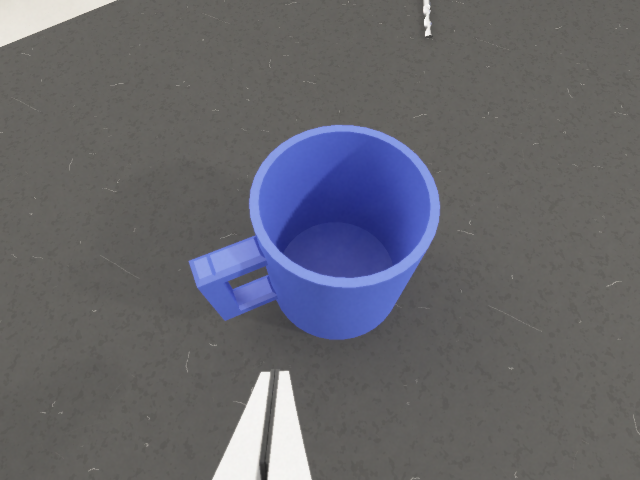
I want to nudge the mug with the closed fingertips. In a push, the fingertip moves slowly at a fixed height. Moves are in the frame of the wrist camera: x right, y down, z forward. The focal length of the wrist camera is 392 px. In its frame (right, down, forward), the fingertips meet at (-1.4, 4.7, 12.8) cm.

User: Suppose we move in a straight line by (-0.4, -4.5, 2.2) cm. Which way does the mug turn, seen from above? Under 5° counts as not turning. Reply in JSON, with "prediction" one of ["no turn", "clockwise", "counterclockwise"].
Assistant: {"prediction": "clockwise"}
